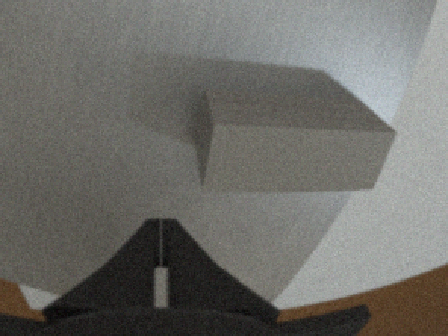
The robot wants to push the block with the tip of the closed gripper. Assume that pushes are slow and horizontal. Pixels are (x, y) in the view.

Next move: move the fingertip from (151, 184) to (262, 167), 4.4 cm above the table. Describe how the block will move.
It slides along with almost no turn.
